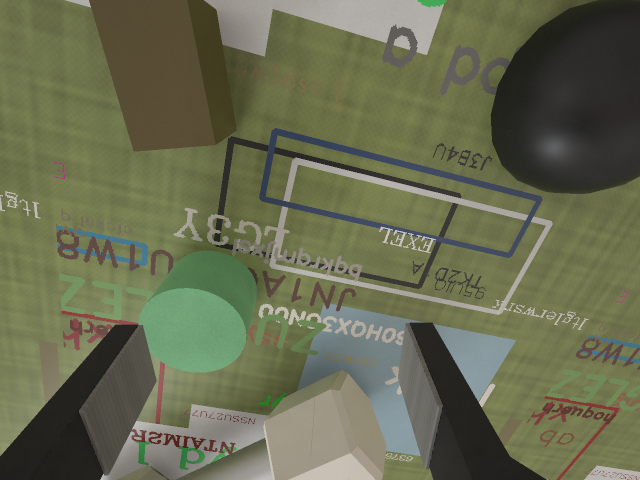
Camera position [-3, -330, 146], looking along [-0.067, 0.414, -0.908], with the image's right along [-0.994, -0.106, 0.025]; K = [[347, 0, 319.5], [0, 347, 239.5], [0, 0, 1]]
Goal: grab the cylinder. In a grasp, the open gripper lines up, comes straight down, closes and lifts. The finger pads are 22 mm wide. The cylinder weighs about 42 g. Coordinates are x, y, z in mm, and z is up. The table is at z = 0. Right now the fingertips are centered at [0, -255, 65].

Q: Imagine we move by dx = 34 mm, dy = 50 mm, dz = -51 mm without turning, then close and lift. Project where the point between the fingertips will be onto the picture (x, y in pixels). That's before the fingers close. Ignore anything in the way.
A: [210, 352]

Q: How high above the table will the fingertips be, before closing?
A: 14 mm

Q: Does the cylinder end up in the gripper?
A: No.

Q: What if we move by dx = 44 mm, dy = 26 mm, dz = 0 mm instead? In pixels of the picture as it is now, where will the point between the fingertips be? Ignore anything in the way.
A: [137, 405]

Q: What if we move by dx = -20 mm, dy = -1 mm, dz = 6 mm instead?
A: [345, 369]

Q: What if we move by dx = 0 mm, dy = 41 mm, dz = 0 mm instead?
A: [270, 441]

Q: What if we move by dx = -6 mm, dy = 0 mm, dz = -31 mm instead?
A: [300, 296]

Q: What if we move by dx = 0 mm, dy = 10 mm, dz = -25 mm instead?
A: [281, 327]

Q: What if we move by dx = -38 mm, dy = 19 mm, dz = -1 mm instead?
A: [387, 402]
